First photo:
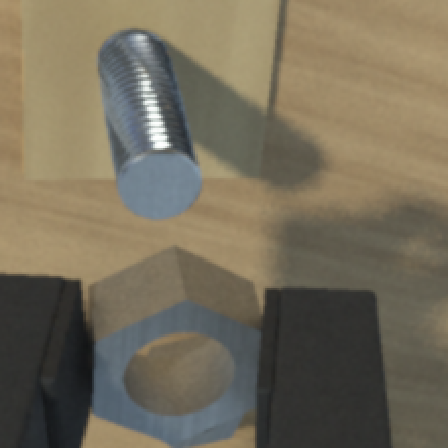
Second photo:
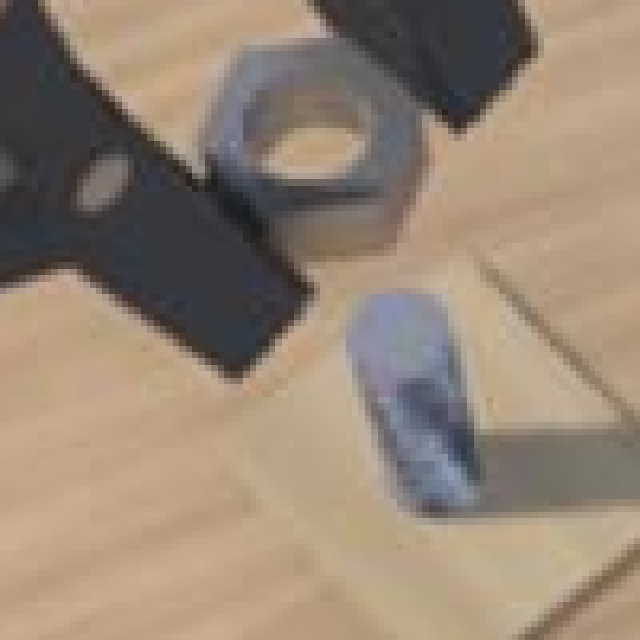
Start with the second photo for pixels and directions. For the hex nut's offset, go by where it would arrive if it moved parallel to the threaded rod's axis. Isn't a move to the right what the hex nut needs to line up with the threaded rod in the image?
Yes
